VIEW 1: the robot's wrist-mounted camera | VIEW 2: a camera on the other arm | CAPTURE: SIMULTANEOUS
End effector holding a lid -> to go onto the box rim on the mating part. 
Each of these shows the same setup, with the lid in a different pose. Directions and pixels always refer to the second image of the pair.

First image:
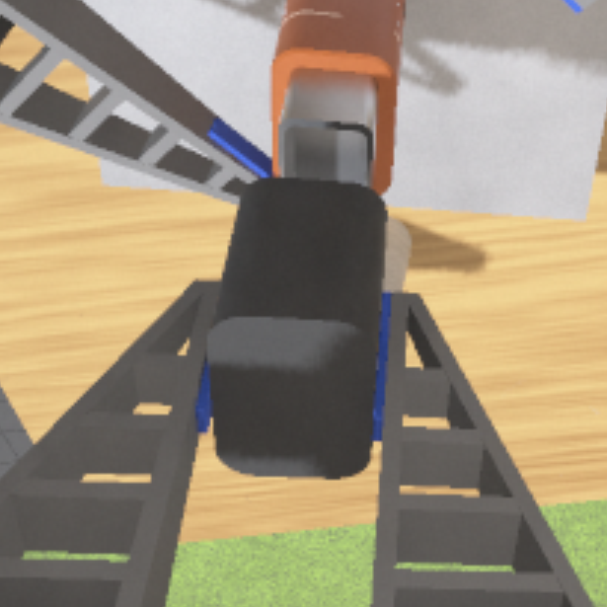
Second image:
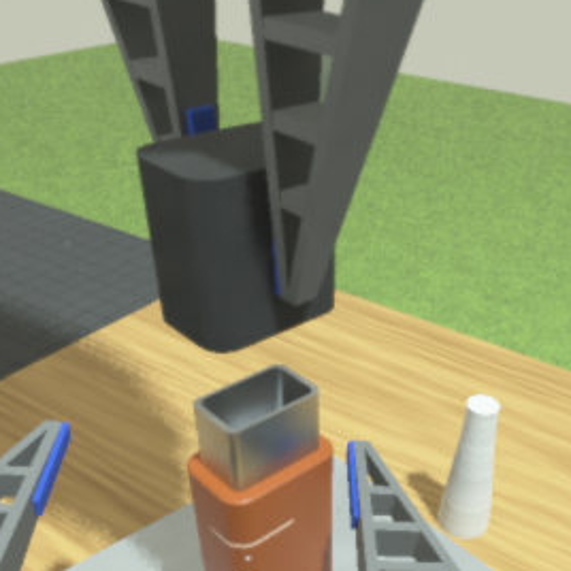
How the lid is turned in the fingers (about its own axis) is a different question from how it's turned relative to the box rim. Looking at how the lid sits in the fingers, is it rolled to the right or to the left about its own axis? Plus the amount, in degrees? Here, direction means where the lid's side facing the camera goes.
0°
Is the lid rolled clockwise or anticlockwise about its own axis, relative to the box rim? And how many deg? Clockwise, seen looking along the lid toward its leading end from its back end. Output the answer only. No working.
0°
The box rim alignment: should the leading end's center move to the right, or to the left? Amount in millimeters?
0.0 mm
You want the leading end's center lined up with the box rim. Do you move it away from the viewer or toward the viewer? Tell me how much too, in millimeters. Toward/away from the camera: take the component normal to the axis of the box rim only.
0.0 mm

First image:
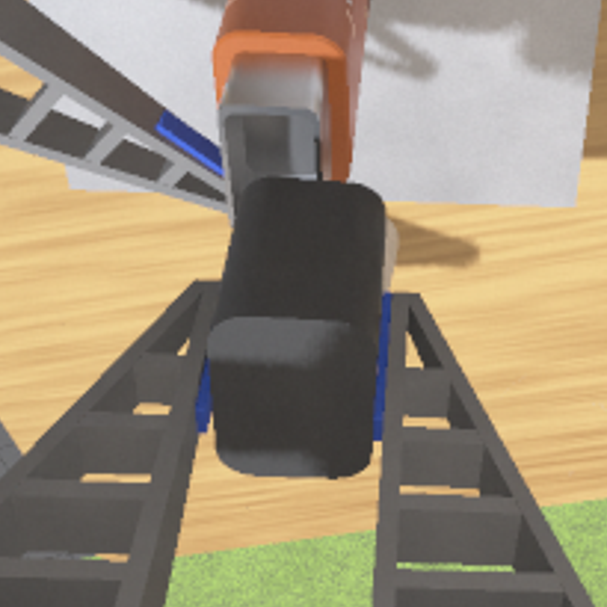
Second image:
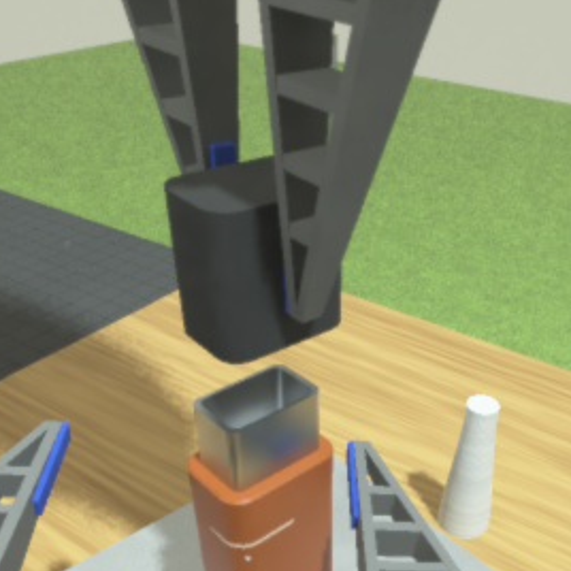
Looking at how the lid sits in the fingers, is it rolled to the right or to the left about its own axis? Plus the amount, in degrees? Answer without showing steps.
0°
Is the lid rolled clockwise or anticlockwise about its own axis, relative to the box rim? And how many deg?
Clockwise, 3°
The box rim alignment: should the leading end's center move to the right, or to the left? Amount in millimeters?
Left, 2.4 mm
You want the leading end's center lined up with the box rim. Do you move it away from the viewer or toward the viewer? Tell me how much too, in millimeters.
Toward, 9.9 mm
